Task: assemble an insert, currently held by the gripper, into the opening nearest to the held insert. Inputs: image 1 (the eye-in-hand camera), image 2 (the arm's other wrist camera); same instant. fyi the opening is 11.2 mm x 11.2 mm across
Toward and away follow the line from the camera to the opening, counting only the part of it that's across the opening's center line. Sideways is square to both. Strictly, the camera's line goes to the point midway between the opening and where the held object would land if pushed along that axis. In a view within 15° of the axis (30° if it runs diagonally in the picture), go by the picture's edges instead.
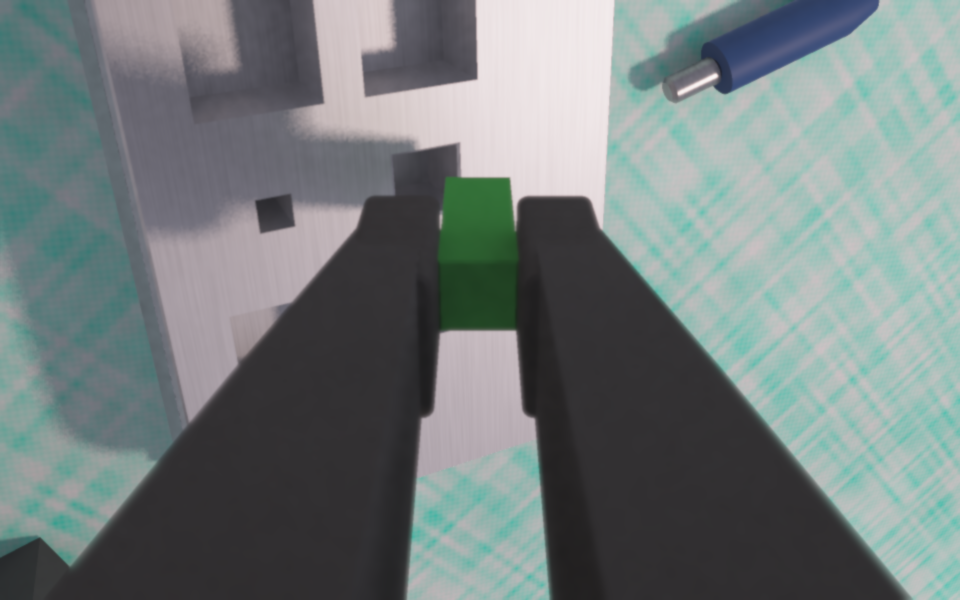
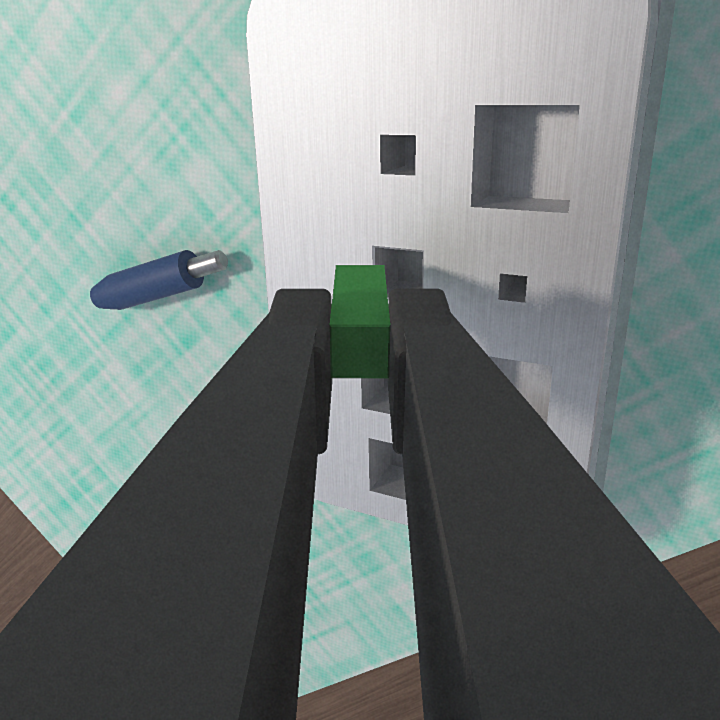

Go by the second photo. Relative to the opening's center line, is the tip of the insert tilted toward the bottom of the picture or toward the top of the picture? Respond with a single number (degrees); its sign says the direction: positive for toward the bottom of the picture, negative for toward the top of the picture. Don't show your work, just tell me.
-2
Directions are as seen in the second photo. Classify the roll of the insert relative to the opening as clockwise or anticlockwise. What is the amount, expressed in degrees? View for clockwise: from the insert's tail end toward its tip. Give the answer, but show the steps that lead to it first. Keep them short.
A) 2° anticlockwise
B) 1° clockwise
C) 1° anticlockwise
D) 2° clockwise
Across its tip, its midline runs from [336, 287] to [383, 287]
Matched to the opening, that would run from [336, 287] to [383, 286]
So it's rolled about 2° clockwise
=> D
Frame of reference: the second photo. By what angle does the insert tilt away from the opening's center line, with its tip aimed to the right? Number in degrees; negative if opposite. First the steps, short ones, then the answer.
Tip at [360, 287]
30 mm back along its center line: [360, 349]
If it were straight, that would be at [283, 336]
The difference has a component of 69.2 px to the right
At about 5.34 px/mm, that's 69.2 / 5.34 = 13.0 mm
Its tail end leans asin(13.0 / 30) = 26° that way, so its tip points to the left
=> -26
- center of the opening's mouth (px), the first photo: [427, 183]
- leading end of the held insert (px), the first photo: [478, 206]
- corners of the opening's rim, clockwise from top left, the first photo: [393, 156], [457, 145], [459, 208], [398, 221]
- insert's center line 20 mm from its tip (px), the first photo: [478, 260]
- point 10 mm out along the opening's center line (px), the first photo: [452, 205]
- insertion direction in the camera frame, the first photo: [-0.43, -0.43, 0.79]
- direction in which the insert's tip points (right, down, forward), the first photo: [0.00, -0.44, 0.90]
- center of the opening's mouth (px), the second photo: [397, 275]
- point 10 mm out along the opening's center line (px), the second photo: [378, 288]
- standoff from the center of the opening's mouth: 11.8 mm
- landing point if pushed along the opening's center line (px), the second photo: [383, 272]
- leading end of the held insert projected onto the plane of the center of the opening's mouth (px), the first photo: [447, 181]
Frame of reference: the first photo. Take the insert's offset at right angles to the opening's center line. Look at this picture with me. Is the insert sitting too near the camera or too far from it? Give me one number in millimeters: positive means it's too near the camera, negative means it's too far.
-2.6 mm
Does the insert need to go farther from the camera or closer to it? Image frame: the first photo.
Closer to the camera, by 2.6 mm.
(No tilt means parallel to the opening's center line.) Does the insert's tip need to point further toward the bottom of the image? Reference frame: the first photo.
Yes
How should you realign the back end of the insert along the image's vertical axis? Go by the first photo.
Tilt it up
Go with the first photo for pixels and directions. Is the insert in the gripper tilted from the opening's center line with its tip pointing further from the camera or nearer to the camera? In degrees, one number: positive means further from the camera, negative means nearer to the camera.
+20
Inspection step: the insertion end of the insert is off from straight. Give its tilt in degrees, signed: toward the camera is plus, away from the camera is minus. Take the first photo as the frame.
-20°
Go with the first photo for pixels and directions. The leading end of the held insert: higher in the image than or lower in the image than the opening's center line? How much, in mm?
2.3 mm higher
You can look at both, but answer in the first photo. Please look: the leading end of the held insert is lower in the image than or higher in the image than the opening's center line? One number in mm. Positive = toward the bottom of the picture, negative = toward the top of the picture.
-2.3
